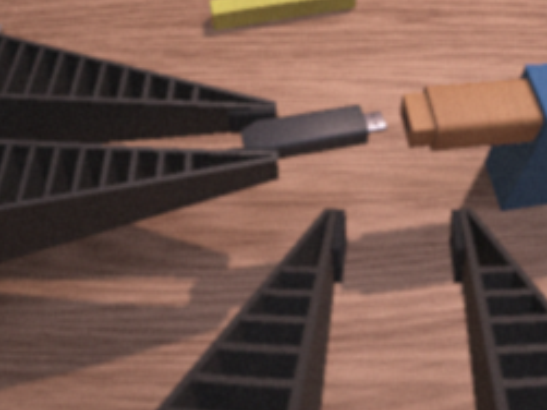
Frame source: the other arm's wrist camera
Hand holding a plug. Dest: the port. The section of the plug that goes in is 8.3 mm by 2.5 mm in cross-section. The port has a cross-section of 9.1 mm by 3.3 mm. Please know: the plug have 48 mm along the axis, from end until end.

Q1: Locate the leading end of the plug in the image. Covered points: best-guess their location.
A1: [383, 120]
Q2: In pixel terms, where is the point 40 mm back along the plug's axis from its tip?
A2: [266, 140]
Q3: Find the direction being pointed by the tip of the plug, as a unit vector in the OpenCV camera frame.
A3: [0.95, -0.16, 0.28]
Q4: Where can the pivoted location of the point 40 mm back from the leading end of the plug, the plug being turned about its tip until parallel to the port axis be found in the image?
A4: [264, 131]
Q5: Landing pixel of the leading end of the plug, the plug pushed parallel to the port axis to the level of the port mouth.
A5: [406, 118]
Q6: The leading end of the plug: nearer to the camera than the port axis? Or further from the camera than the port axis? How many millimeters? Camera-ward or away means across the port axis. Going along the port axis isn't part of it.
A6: Hard to tell from this view: somewhere between 4.0 mm nearer and 10.0 mm further. I'd look again from closer, or from another side.
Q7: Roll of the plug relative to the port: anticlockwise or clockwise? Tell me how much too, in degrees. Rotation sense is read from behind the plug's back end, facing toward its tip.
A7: Unclear from this view: somewhere between 17 degrees clockwise and 24 degrees anticlockwise. I'd look again from closer, or from another side.
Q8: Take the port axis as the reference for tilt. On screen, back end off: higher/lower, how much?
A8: Lower, 4°
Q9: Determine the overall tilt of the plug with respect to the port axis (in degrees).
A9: 5 degrees
